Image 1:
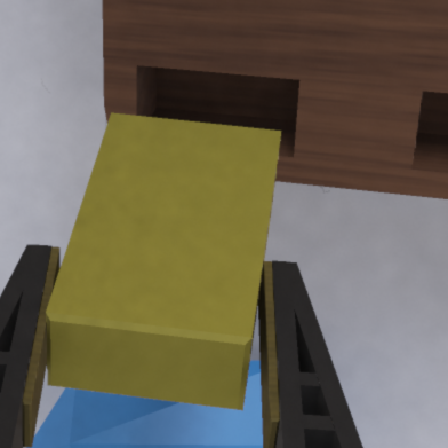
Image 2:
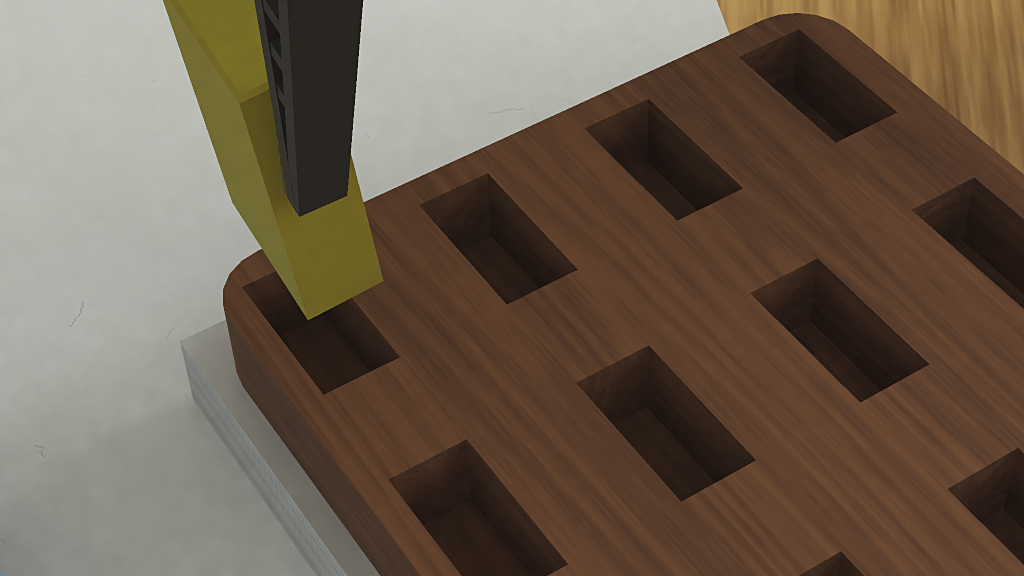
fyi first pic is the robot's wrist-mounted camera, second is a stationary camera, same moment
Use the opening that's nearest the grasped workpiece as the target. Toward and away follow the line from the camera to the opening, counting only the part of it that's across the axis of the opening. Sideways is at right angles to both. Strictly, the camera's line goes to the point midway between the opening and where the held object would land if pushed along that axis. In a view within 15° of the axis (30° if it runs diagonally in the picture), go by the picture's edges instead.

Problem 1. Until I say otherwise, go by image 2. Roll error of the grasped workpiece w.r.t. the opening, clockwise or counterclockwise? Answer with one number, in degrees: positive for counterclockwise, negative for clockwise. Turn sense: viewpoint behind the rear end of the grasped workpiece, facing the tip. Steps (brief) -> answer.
Across its tip, its midline runs from (274, 260) to (340, 227)
Matched to the opening, that would run from (275, 262) to (339, 225)
So it's rolled about 3° clockwise
So: -3
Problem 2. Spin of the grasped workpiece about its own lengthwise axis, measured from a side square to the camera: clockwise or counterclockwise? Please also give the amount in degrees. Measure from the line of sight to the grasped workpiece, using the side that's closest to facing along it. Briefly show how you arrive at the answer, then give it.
Across its tip, its midline runs from (274, 260) to (340, 227)
Square to the camera, that would run from (271, 254) to (342, 233)
So it's rolled about 13° counterclockwise
So: 13° counterclockwise
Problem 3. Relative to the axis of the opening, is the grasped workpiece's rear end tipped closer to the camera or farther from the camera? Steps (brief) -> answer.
If it were straight, the grasped workpiece would be seen about 45° from end-on
It's seen about 38° from end-on
Its rear end leans 45 - 38 = 7° closer to the camera, so its tip points farther from the camera
So: Closer
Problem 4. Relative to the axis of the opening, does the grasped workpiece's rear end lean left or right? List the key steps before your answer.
Tip at (307, 243)
50 mm back along its center line: (246, 43)
If it were straight, that would be at (272, 10)
The difference has a component of 29.5 px left
At about 6.76 px/mm, that's 29.5 / 6.76 = 4.4 mm
Its rear end leans asin(4.4 / 50) = 5° that way, so its tip points right
So: Left
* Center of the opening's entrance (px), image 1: (215, 111)
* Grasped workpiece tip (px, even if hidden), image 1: (193, 154)
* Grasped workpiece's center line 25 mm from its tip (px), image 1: (174, 239)
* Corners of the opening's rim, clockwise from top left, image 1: (136, 65), (299, 79), (293, 157), (136, 141)
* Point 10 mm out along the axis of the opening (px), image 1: (205, 133)
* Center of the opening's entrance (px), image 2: (319, 321)
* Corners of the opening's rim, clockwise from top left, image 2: (241, 287), (315, 252), (400, 357), (323, 394)
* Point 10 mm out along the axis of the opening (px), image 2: (313, 282)
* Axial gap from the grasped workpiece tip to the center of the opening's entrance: 19.3 mm
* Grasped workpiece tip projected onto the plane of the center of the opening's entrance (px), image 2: (318, 320)
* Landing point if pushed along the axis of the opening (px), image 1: (214, 111)
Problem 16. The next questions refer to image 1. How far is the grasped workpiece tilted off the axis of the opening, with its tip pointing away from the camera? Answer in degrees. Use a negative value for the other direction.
-5
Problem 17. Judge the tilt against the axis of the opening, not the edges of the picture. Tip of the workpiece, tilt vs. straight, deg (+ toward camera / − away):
5°
